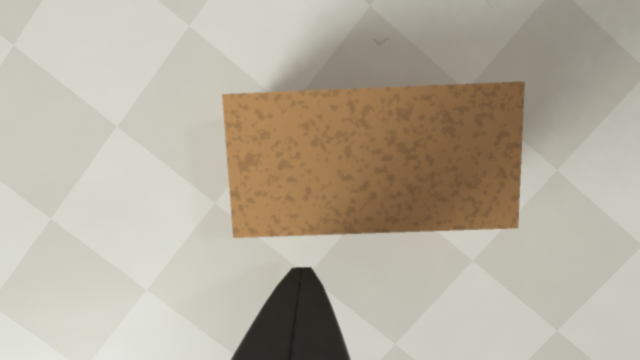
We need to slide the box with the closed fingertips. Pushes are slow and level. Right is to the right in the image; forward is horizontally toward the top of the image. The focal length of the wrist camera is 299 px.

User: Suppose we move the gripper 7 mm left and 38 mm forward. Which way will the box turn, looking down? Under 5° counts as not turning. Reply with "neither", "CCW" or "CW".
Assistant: CW

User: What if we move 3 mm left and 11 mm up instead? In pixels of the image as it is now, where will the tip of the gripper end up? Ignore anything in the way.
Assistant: (292, 284)

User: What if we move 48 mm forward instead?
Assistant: (301, 152)

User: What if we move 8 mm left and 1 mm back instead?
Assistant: (281, 274)

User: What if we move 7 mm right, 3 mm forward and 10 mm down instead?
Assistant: (320, 255)

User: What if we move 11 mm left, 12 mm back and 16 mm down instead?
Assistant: (281, 281)

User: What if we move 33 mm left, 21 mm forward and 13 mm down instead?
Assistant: (229, 212)
